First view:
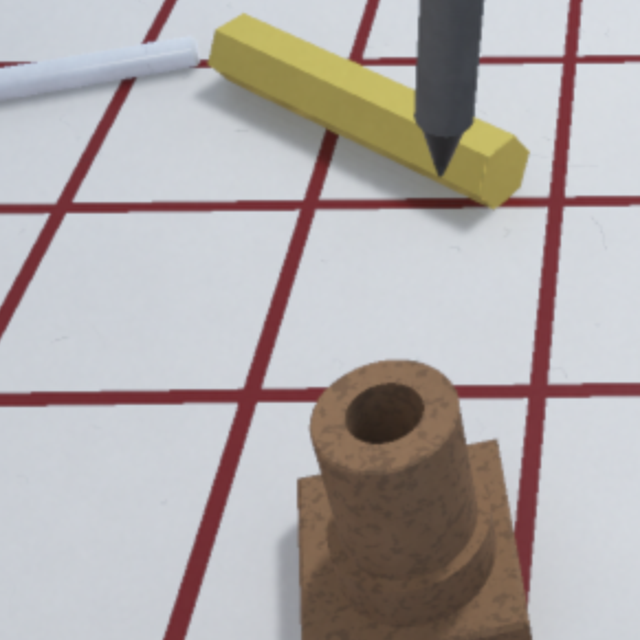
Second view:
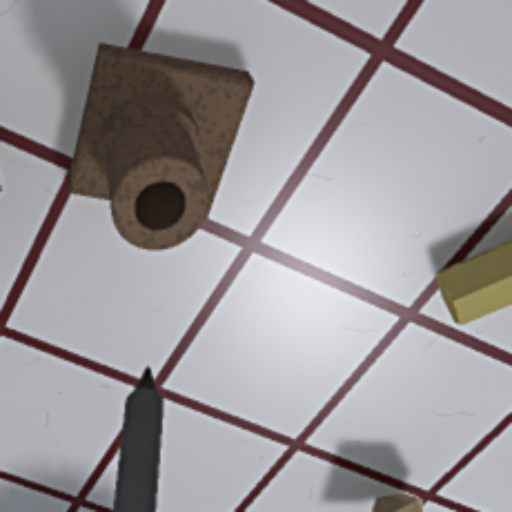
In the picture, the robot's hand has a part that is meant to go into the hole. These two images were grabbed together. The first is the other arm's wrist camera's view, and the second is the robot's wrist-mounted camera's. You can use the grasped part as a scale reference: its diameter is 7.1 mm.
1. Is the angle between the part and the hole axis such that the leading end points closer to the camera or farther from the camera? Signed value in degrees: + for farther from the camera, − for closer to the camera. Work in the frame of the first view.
6
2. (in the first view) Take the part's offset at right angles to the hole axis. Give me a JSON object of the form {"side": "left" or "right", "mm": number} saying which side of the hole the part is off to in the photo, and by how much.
{"side": "right", "mm": 13.2}
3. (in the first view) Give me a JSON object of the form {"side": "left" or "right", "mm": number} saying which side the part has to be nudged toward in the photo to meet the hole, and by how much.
{"side": "left", "mm": 13.2}
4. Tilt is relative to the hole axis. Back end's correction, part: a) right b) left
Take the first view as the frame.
b
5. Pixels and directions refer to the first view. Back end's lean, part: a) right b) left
a
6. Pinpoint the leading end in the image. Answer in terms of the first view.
[440, 174]
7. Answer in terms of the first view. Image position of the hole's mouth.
[384, 412]
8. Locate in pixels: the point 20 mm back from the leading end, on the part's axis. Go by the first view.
[448, 51]
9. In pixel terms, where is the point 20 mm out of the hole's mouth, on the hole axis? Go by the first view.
[362, 317]
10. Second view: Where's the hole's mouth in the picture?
[160, 206]
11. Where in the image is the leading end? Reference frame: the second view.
[148, 367]
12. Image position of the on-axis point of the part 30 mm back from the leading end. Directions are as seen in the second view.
[137, 483]
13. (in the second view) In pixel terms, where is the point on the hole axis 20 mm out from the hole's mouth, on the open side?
[169, 247]
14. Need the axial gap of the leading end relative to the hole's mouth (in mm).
45.0 mm
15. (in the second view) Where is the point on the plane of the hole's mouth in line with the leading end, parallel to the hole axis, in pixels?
[132, 258]
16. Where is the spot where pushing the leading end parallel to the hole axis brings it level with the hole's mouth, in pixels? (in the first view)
[478, 408]
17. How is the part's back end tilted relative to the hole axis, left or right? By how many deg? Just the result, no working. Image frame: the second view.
left, 9 degrees
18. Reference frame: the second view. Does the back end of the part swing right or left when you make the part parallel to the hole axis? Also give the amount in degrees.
right, 9 degrees
